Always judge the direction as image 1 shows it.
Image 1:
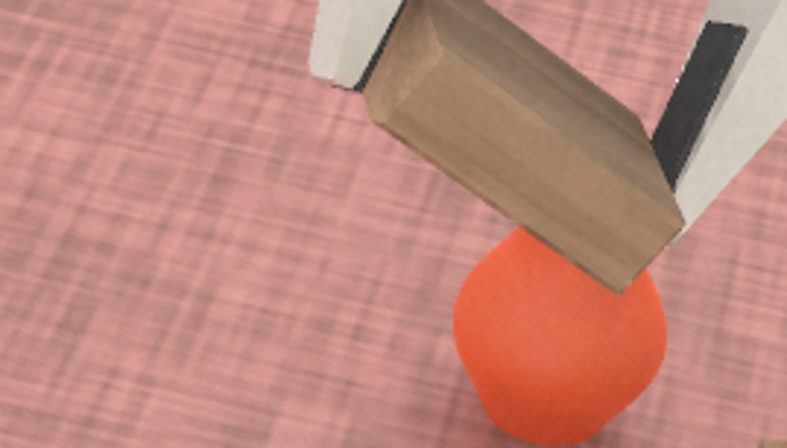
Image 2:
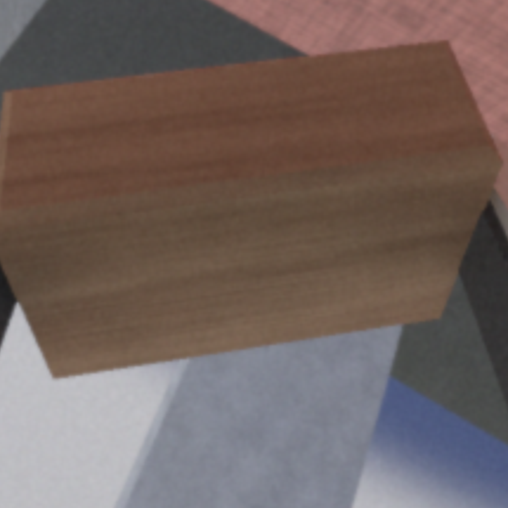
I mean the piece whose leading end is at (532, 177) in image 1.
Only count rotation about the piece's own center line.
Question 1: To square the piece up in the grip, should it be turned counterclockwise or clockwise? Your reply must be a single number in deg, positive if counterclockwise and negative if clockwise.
8
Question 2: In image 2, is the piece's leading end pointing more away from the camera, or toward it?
Away
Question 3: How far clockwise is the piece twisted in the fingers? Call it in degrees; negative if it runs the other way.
8
